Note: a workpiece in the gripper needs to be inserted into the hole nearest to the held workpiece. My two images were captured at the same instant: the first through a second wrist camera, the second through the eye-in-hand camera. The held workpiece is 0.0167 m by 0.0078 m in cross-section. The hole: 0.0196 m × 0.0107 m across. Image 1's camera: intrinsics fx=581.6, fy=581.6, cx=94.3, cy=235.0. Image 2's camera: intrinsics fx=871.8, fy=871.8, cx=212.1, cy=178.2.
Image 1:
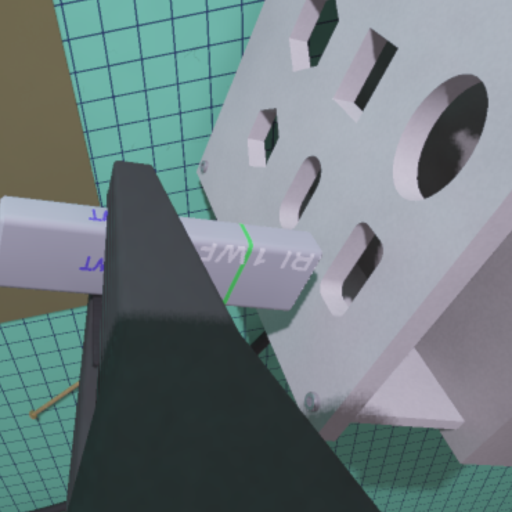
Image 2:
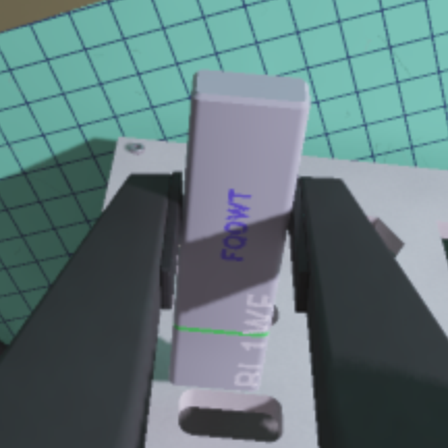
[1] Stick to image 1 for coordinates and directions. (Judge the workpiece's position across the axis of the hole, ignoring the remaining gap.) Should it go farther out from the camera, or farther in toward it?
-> Farther in toward the camera, 4.6 mm.
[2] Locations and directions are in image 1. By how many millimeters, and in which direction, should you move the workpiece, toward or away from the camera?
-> 4.6 mm toward the camera
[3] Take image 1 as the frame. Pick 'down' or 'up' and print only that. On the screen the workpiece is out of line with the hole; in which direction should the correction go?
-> up
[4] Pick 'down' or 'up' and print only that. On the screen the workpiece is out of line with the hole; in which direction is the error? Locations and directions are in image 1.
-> down
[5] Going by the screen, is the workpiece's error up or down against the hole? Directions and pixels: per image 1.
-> The error is down on the screen.
